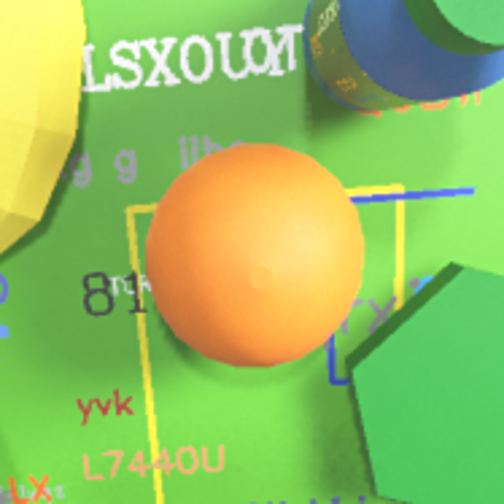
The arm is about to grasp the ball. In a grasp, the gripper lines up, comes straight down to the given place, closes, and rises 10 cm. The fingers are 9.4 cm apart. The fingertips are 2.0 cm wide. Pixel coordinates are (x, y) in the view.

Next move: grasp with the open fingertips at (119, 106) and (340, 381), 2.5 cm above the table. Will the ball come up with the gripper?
Yes
